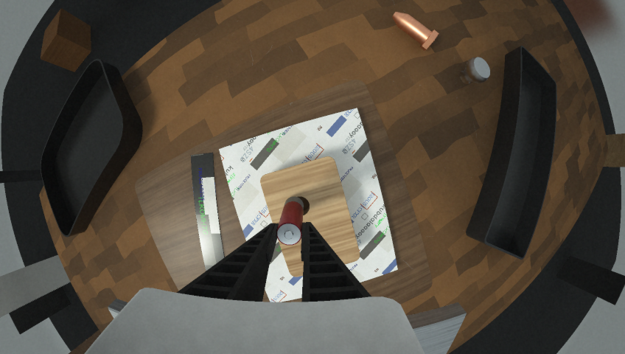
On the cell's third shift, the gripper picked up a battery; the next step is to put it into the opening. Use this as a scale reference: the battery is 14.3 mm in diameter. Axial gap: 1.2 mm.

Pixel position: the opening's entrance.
(299, 206)

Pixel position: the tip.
(294, 205)

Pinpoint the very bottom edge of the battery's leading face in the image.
(294, 214)

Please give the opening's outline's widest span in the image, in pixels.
20

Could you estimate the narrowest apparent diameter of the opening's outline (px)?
20

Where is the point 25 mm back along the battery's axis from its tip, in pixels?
(291, 217)

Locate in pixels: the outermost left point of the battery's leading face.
(284, 205)

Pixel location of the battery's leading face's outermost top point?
(293, 196)

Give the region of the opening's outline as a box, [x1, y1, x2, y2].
[289, 196, 309, 216]

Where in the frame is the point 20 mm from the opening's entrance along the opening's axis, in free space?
(298, 211)

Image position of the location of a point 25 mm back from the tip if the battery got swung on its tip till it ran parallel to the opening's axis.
(291, 211)

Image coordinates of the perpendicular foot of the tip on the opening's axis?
(299, 206)

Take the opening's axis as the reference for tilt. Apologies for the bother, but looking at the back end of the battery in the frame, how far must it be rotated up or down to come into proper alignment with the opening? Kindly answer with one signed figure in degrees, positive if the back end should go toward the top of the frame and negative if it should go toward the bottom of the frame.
+9°

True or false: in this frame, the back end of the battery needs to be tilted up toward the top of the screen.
True

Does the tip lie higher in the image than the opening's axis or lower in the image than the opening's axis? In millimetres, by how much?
1 mm higher
